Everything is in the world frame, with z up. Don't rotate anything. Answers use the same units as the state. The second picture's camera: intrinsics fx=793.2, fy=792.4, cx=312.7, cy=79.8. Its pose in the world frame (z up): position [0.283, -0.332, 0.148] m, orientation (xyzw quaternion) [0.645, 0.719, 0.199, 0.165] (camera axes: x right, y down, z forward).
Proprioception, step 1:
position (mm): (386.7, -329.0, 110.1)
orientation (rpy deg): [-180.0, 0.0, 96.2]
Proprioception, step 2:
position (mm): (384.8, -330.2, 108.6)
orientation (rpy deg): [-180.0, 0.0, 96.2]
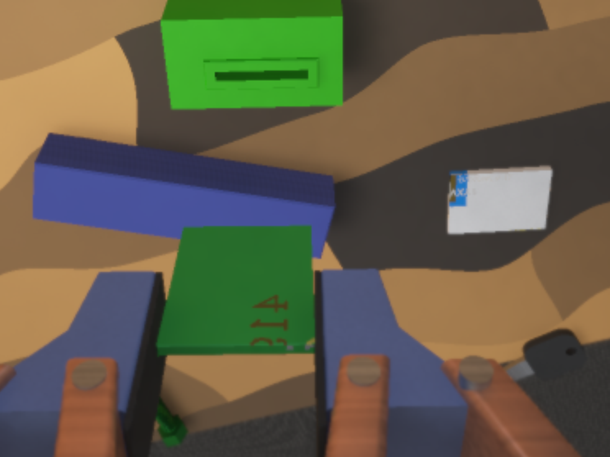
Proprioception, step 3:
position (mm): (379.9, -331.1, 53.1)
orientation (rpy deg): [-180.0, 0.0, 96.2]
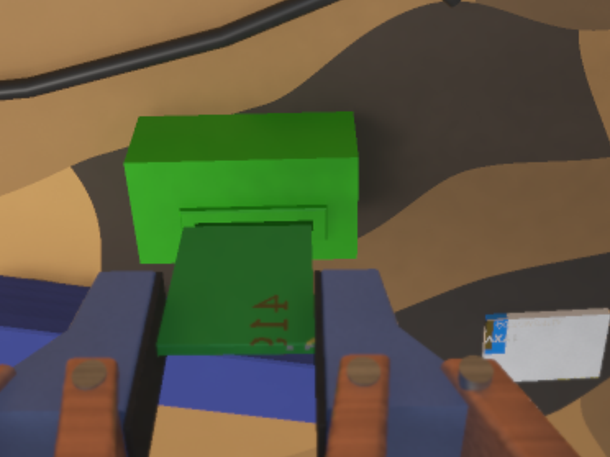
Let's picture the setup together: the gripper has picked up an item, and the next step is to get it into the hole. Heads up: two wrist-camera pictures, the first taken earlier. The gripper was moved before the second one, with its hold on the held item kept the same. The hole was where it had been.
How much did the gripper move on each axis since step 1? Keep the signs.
(-6.8, -2.1, -57.0)
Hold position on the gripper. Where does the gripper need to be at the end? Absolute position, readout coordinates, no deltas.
(379.9, -331.1, 53.1)
